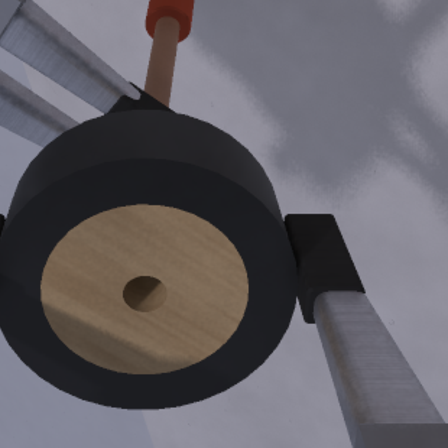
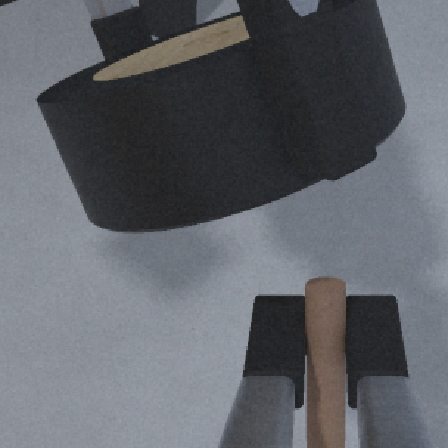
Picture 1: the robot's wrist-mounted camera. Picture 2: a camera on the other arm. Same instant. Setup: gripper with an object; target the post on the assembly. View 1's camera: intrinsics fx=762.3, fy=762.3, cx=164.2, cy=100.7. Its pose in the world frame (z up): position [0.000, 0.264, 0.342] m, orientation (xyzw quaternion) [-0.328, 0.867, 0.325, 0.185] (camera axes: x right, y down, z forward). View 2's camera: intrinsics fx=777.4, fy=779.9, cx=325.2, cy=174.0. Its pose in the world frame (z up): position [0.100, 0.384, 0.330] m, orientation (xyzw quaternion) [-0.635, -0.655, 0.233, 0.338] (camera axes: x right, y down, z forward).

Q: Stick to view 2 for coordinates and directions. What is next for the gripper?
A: Tilt the object's back end 17.4 degrees to the right and 2.8 degrees further from the camera, pivoting on its leading end. Shift the object 13.1 mm to the right and 3.3 mm further from the camera. Then push it straight on.
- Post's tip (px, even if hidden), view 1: [142, 185]
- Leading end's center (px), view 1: [145, 230]
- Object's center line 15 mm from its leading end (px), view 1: [145, 275]
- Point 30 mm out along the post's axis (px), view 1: [125, 288]
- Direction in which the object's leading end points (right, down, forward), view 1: [-0.02, -0.40, 0.92]
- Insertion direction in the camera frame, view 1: [0.09, -0.64, 0.76]
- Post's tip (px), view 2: [325, 285]
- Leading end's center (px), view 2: [248, 155]
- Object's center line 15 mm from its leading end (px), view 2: [217, 70]
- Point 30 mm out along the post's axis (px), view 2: [325, 121]
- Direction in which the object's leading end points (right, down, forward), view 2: [0.30, 0.90, 0.31]
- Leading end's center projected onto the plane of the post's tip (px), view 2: [251, 294]
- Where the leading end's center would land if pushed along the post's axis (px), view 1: [157, 147]
